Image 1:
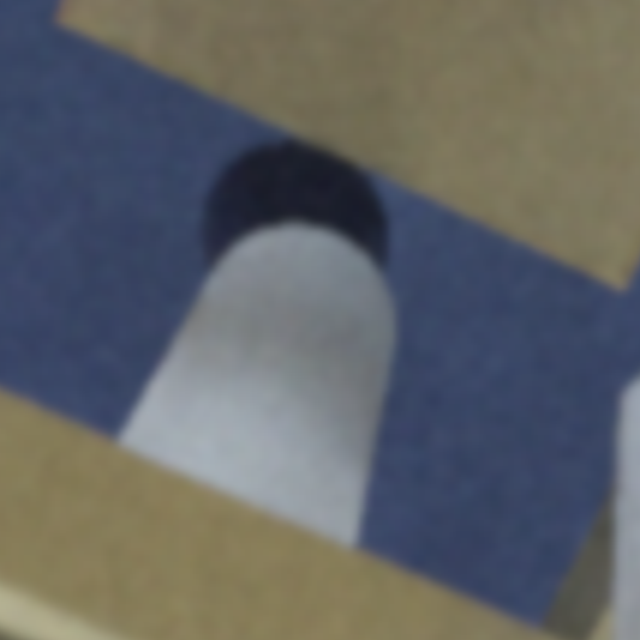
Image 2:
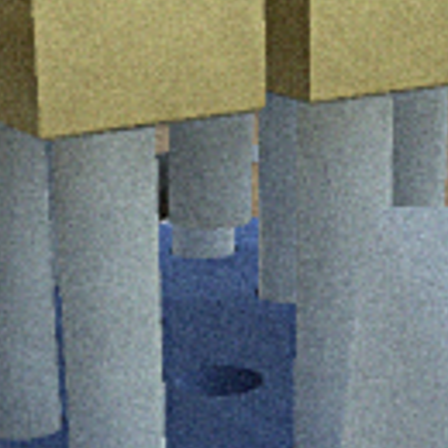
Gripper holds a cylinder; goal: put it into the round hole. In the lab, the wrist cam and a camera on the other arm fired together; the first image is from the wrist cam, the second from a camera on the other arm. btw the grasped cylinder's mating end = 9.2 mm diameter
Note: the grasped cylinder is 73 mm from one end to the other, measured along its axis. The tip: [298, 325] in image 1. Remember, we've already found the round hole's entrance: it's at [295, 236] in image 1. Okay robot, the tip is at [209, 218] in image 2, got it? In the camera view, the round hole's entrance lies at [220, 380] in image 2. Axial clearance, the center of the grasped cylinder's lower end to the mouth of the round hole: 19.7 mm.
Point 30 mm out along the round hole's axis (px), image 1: [238, 390]
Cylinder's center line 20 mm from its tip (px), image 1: [257, 437]
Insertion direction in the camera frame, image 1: [-0.02, -0.43, 0.90]
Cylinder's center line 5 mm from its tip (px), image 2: [209, 174]
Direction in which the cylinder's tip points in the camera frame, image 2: [0.01, 0.91, 0.42]
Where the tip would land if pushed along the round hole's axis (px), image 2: [212, 384]
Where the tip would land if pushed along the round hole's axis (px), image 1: [327, 233]
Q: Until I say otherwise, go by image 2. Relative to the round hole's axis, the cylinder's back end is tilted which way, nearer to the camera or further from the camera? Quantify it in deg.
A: 1.1° nearer
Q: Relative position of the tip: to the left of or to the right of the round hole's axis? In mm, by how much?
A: 0.9 mm left
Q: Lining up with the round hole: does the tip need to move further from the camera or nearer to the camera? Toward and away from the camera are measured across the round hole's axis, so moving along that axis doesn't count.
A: Further
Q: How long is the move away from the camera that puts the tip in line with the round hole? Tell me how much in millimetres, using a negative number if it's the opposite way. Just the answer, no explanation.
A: +1.5
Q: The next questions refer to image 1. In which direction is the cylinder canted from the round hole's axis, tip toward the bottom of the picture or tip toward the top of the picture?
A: Down
